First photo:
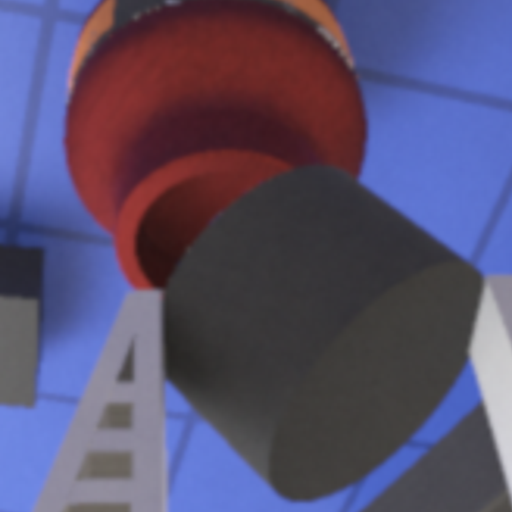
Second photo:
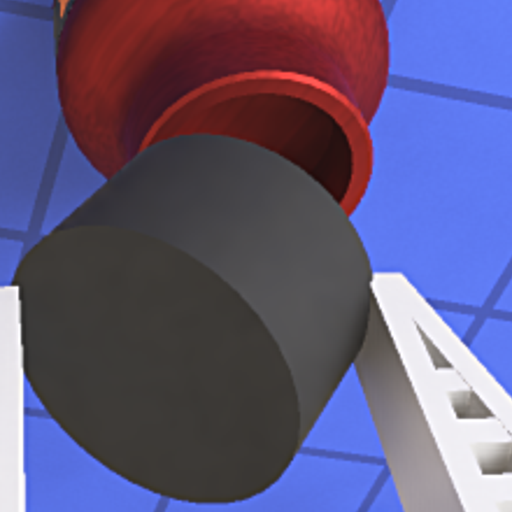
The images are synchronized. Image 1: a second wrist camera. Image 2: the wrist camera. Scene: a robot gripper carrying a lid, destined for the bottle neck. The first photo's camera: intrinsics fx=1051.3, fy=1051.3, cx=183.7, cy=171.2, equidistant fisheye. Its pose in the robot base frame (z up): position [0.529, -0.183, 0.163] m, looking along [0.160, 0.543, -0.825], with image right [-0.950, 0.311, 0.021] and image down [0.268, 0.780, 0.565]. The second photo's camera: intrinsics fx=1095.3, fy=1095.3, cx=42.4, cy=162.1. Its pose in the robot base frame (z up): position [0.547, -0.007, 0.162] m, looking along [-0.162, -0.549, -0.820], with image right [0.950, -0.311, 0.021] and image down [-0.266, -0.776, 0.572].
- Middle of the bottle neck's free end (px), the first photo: [225, 245]
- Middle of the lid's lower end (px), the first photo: [265, 284]
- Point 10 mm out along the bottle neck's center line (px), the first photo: [228, 292]
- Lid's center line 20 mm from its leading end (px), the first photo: [372, 377]
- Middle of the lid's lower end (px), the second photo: [232, 264]
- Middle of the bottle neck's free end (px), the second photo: [253, 177]
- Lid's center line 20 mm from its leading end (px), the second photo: [152, 358]
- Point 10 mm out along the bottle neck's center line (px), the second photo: [268, 225]
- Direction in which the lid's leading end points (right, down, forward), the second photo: [0.55, -0.44, 0.71]
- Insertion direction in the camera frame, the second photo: [-0.02, -0.57, 0.82]
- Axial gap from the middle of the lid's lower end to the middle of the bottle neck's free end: 12.8 mm
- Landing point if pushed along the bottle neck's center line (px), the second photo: [216, 201]
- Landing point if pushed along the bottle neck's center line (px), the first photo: [258, 223]

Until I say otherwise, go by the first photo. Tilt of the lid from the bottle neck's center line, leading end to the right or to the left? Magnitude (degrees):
Left, 34°

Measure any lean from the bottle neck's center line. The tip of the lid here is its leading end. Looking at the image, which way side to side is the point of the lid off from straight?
Left

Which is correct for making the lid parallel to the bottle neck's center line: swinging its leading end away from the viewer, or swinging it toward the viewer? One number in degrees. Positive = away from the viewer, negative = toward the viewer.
7

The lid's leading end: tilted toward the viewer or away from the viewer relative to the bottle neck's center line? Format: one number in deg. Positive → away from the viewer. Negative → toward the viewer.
-7

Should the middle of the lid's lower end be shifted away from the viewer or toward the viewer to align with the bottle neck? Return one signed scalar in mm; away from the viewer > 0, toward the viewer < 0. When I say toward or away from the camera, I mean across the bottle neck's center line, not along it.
3.2

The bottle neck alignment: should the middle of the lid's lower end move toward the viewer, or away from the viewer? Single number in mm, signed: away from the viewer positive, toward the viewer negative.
3.2
